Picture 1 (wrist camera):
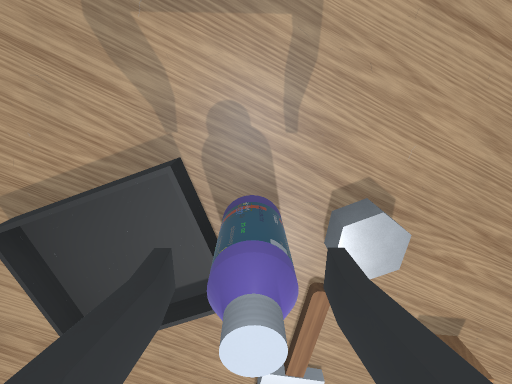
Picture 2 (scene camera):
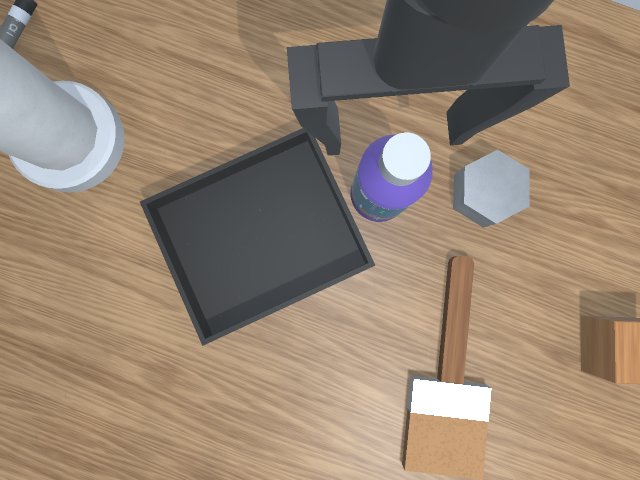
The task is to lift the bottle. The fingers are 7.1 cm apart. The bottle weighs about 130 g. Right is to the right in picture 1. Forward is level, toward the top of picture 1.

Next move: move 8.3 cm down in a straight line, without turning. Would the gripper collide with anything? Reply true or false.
true
